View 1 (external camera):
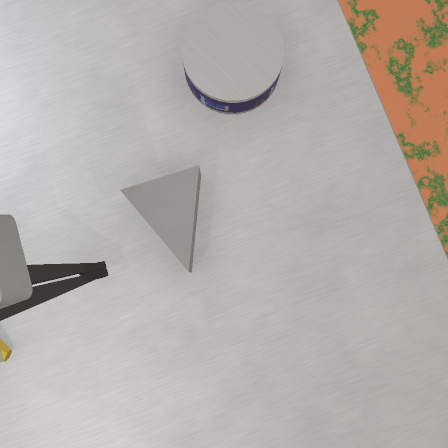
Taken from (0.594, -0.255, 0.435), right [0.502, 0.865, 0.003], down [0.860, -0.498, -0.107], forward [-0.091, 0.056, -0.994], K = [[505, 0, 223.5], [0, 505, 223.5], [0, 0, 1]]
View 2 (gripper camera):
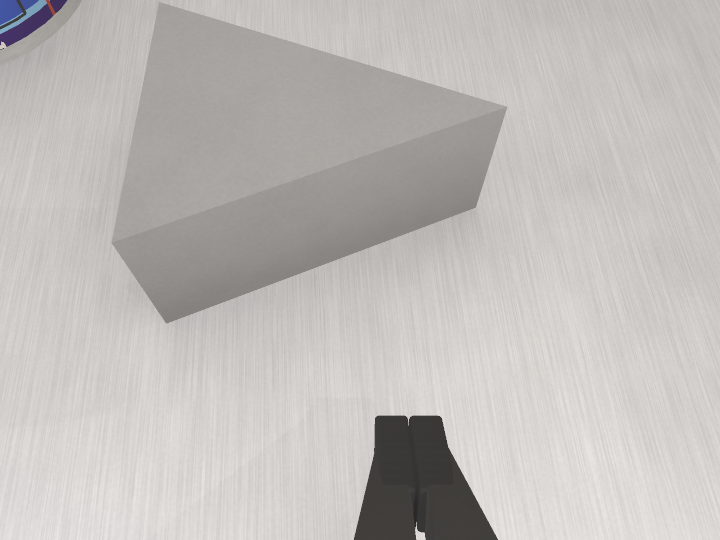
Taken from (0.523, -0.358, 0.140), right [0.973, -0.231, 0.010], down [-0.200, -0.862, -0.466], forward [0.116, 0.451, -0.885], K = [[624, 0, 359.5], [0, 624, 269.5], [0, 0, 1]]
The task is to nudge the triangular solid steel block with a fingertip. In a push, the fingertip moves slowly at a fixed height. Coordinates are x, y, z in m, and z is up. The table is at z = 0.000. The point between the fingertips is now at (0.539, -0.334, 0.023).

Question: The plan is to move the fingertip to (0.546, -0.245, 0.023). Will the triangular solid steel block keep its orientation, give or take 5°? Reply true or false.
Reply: false
